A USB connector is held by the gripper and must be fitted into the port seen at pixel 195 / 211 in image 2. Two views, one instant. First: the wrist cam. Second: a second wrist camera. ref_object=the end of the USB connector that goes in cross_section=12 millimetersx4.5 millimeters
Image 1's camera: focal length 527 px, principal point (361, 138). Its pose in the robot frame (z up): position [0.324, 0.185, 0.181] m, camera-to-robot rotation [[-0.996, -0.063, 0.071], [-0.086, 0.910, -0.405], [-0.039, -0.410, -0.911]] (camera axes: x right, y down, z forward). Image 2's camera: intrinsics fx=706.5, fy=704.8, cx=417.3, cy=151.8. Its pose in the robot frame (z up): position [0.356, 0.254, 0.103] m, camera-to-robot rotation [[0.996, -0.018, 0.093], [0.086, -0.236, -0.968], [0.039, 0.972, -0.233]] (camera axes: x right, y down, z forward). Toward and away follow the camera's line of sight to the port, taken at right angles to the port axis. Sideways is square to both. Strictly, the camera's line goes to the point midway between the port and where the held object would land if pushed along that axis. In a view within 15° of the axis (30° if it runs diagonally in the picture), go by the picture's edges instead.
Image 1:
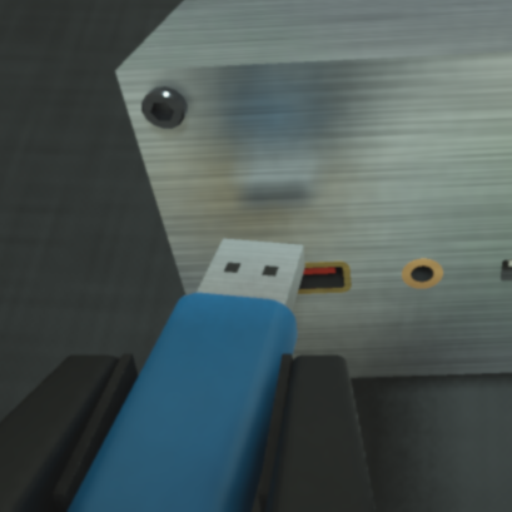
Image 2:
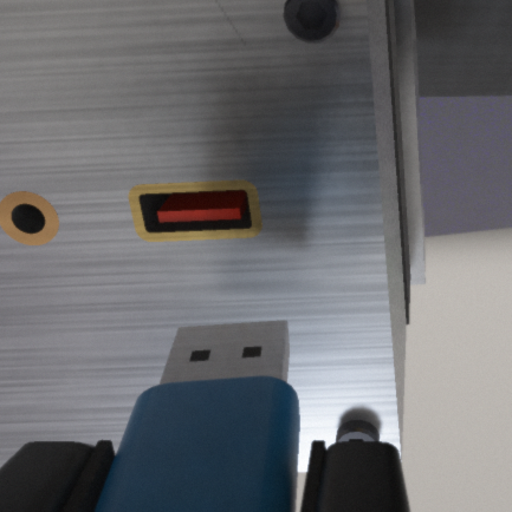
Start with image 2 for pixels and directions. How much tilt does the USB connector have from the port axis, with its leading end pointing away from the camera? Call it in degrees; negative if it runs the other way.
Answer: 3.6
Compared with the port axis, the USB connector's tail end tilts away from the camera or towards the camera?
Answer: Towards
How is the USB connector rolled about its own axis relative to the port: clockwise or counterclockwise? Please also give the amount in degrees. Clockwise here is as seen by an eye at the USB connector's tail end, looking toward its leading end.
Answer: Clockwise, 2.9°
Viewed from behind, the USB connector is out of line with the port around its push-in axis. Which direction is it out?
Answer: Clockwise
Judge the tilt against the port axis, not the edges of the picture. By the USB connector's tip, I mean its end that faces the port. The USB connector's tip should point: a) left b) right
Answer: b
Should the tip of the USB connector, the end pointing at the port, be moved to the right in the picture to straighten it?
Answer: Yes
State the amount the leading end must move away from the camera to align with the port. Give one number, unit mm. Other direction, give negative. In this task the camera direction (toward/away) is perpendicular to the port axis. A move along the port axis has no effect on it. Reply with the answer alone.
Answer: -8.6
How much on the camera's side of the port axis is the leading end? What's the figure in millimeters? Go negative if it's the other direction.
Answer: -8.6
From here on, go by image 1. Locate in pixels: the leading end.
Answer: (264, 252)
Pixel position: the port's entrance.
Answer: (307, 278)
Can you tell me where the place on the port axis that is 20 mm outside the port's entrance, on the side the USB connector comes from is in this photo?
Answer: (295, 386)
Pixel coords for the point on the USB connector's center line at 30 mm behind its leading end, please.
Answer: (181, 465)
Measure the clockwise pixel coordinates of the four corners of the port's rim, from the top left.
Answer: (268, 269), (342, 266), (344, 287), (272, 290)
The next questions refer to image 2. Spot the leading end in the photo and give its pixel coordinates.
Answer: (235, 339)
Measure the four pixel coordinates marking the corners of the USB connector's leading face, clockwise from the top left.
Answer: (177, 325), (287, 318), (290, 351), (182, 359)
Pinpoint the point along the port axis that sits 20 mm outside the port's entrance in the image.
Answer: (129, 310)
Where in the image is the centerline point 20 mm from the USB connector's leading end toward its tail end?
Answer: (206, 477)
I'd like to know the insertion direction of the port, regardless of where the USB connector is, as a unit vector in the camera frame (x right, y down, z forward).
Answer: [0.00, -0.36, 0.93]
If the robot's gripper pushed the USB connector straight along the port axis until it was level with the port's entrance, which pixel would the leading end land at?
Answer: (249, 304)
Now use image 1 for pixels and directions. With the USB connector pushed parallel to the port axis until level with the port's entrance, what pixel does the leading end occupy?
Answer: (271, 221)
